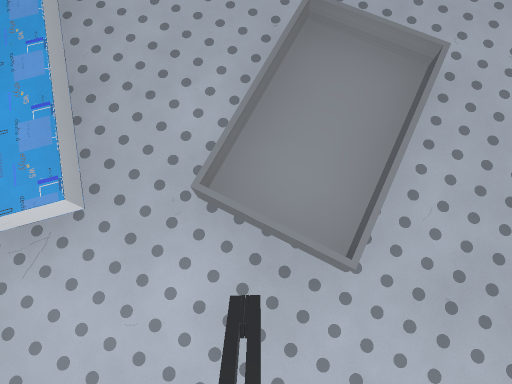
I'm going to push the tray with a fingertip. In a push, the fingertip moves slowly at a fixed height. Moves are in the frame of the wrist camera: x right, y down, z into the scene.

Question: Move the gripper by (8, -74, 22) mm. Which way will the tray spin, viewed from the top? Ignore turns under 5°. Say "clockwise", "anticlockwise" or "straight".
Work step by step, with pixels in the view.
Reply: The push goes from (245, 301) to (259, 170).
In the view, it goes mostly up.
The center of mass is at (323, 123). Projected to the push's height, it's at (326, 116).
The push's line passes left of the center of mass.
Pushing up, left of the center of mass, turns it clockwise.
Answer: clockwise

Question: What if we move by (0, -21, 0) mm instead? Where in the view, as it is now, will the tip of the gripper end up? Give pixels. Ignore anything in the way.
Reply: (245, 263)

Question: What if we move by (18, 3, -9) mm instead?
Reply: (279, 313)

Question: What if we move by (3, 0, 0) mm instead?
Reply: (251, 301)

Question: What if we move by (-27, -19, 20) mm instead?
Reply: (202, 260)
